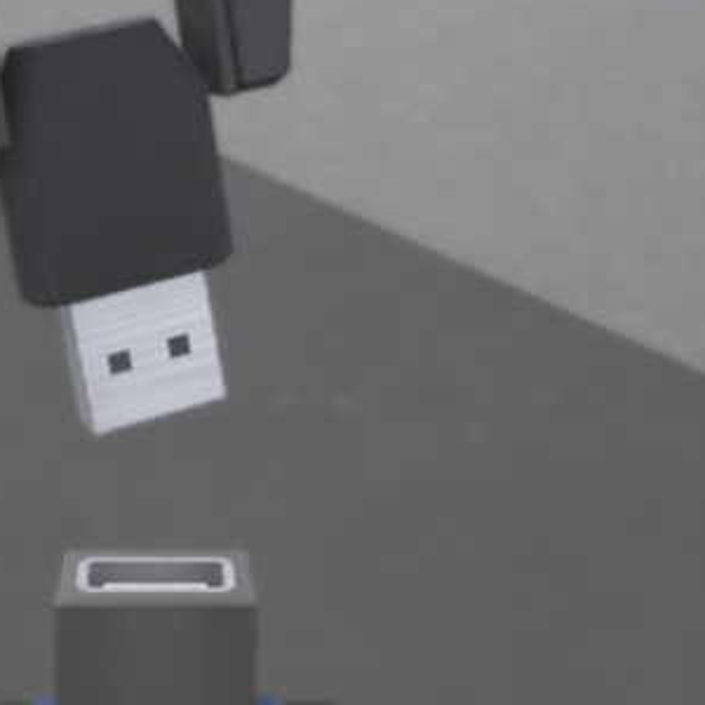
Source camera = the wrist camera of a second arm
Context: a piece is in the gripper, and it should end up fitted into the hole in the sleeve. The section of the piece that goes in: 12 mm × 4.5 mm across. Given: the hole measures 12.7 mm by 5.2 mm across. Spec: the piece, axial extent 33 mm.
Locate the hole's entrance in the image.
(155, 574)
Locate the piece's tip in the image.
(153, 409)
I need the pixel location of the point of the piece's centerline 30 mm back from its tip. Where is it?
(88, 68)
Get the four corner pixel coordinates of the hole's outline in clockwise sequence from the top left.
(88, 562), (222, 562), (225, 587), (86, 587)
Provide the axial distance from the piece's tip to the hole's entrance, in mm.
19.0 mm
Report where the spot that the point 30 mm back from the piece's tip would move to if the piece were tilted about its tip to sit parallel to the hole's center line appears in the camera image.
(153, 62)
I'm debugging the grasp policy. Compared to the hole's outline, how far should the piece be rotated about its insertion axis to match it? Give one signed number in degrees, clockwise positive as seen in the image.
18°
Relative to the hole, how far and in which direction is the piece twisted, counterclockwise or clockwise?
It's twisted 18° counterclockwise.
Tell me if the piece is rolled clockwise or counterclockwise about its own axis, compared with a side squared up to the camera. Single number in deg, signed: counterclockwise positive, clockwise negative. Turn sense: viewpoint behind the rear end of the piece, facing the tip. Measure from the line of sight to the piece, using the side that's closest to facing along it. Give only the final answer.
14
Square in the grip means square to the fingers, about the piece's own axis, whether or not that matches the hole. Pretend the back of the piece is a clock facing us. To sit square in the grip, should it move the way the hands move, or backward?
It should move backward, 6°.
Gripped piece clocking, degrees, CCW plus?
-6°
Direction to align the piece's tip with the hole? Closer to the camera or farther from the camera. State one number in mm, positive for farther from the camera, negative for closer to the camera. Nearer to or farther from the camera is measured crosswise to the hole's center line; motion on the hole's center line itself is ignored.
7.6
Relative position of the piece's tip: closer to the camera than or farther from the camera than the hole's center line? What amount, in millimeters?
Closer, 7.6 mm
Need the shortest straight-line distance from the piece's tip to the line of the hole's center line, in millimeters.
7.6 mm
